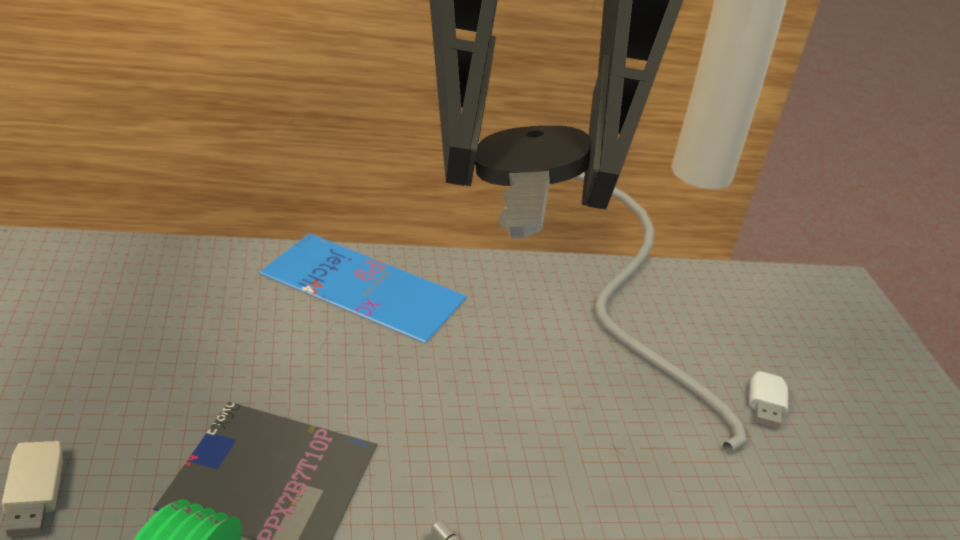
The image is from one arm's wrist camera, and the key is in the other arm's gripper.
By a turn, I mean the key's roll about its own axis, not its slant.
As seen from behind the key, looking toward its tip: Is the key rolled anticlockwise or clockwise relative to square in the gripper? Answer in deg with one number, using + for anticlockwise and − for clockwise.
-15

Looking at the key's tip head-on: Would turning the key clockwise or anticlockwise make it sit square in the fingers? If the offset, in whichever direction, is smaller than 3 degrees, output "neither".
Clockwise

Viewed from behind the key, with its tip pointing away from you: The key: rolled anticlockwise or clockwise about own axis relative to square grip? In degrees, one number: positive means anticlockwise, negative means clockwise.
-15

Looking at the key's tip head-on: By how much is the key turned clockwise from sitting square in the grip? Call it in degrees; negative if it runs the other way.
-15
